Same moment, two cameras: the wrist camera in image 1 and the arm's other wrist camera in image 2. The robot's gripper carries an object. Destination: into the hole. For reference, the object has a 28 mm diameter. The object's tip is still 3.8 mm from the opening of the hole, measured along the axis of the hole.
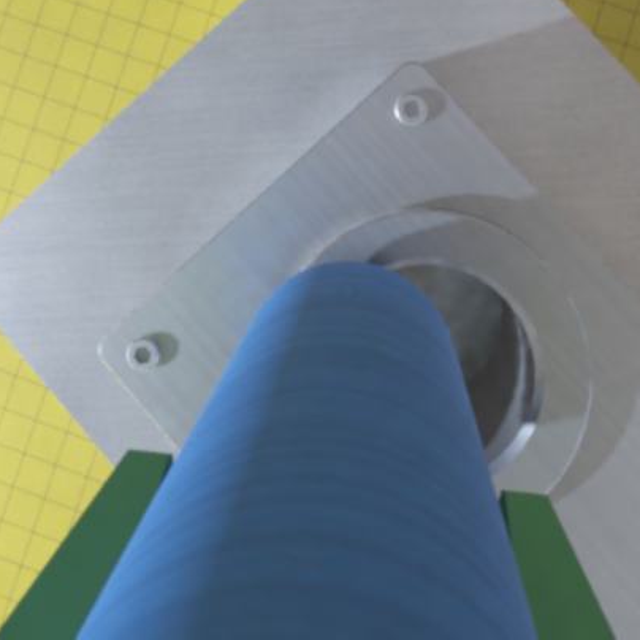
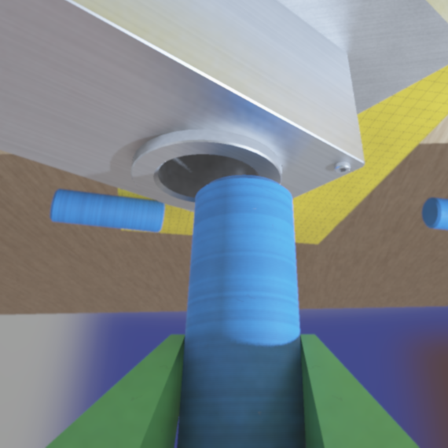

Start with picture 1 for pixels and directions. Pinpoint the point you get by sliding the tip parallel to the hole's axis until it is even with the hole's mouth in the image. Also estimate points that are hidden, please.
(350, 357)
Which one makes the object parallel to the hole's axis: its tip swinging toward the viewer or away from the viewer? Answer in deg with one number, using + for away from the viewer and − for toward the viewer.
0
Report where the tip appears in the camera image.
(349, 365)
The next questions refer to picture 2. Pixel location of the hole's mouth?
(207, 181)
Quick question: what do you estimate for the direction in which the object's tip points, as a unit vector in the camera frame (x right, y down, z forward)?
[-0.01, -0.84, 0.54]
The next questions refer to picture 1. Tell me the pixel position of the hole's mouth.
(428, 374)
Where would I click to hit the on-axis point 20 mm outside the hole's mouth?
(438, 432)
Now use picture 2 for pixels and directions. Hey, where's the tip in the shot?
(244, 194)
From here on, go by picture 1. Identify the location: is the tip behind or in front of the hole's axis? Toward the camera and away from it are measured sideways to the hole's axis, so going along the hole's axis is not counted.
in front
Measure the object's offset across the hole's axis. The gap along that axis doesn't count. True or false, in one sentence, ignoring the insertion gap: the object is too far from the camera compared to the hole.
False, it is not too far from the camera.
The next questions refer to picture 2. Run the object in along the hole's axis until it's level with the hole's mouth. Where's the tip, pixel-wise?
(244, 182)
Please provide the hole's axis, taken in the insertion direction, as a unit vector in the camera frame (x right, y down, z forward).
[-0.01, -0.84, 0.54]
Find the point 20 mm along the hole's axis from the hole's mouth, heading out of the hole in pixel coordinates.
(203, 247)
